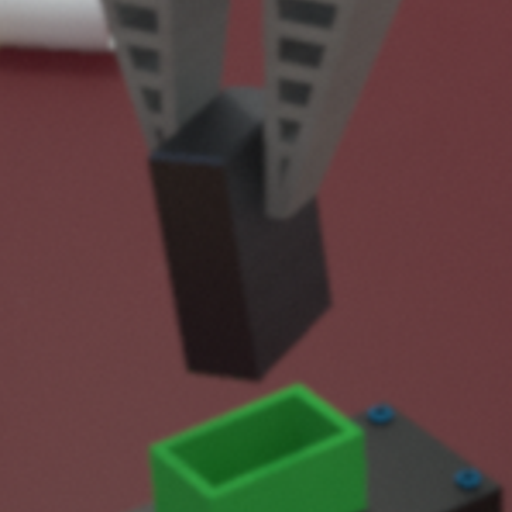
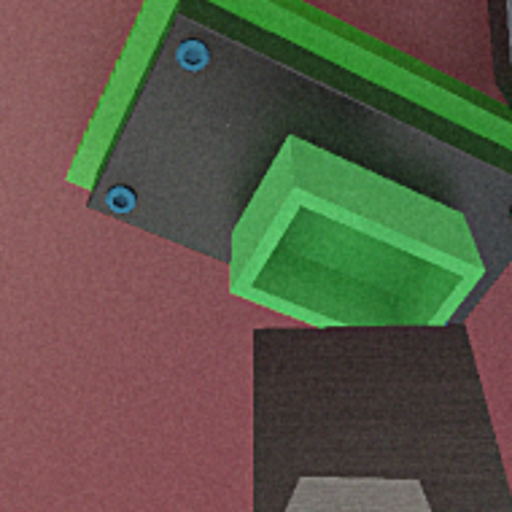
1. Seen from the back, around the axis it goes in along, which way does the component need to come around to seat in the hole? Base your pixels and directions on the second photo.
Clockwise
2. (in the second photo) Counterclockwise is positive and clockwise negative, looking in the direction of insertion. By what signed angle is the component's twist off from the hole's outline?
+27.9°
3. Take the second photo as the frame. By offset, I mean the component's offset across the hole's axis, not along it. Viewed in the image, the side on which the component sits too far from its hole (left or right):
Left
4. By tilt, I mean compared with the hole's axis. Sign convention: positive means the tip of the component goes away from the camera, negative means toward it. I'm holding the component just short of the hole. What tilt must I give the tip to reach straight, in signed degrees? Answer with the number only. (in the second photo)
5.8
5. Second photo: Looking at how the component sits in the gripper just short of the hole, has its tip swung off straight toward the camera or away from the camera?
Its tip has swung 5.8° toward the camera.
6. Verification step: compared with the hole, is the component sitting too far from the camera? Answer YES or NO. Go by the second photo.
NO
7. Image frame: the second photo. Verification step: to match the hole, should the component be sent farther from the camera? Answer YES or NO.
YES
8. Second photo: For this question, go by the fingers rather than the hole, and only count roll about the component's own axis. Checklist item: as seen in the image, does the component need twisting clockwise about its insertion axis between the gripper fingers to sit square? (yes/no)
No
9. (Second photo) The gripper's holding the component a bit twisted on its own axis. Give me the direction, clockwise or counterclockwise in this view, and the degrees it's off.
Clockwise, 1.7°
